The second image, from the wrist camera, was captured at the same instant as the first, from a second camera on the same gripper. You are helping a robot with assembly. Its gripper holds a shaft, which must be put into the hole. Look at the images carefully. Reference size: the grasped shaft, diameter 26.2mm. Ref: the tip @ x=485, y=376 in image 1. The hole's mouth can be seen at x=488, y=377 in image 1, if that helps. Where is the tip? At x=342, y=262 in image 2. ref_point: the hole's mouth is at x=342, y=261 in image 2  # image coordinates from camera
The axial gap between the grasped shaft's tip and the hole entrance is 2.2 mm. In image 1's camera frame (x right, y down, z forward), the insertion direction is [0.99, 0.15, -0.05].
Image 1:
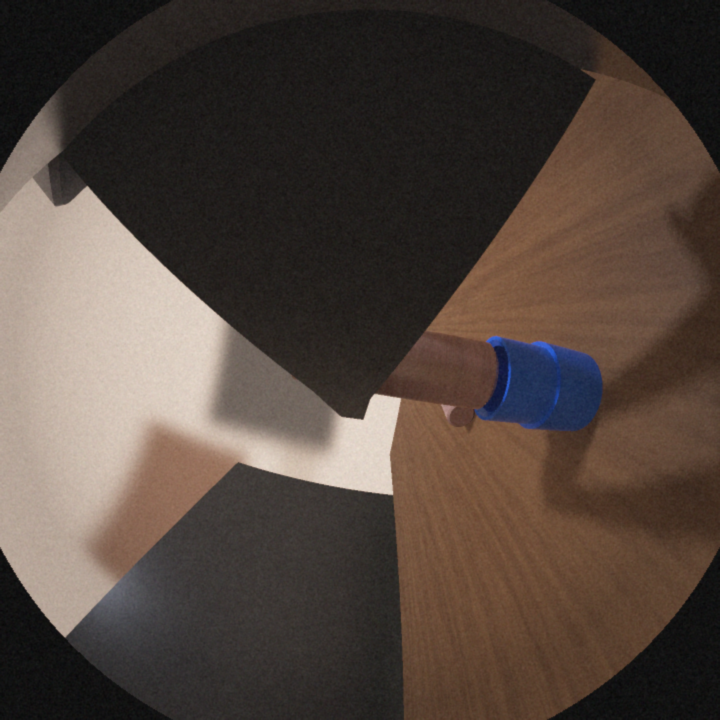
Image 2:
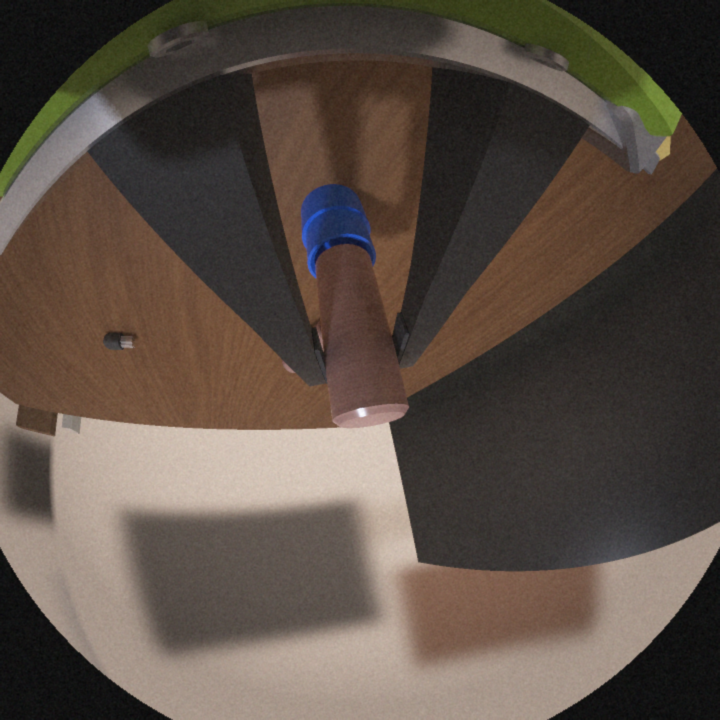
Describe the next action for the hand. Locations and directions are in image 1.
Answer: Shift the shaft 1.0 mm away from the camera. Then push it straight in.
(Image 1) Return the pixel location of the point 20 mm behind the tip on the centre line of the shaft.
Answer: x=437, y=368
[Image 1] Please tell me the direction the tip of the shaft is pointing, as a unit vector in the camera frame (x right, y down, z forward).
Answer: [0.98, 0.16, -0.07]
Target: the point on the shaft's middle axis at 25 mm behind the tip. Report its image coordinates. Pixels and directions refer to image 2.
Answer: x=350, y=303
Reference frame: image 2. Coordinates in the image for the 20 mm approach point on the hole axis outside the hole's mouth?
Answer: x=348, y=291
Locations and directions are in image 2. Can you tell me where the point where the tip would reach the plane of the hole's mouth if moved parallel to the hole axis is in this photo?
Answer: x=342, y=259
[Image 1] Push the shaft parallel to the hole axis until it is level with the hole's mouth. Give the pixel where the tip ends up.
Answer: x=490, y=377
